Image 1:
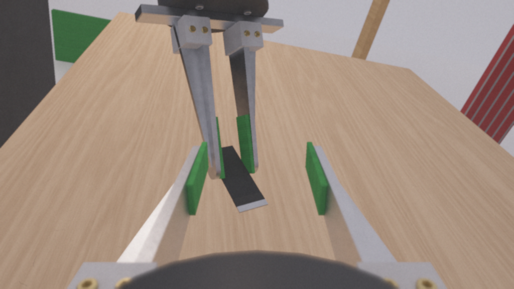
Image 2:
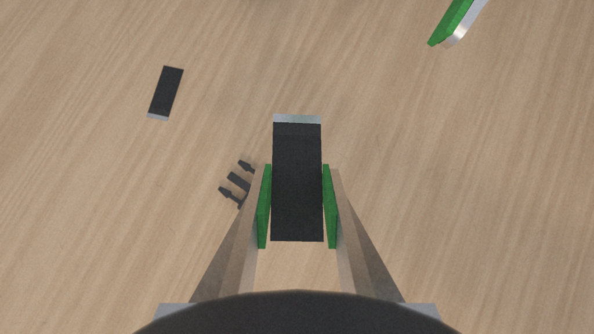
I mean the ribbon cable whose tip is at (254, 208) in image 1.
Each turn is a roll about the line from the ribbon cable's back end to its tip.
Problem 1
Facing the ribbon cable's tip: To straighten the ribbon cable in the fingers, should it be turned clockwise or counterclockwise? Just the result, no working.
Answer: Clockwise

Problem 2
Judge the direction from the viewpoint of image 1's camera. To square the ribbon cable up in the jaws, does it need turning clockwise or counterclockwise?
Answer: Clockwise

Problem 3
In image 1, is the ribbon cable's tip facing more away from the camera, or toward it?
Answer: Toward
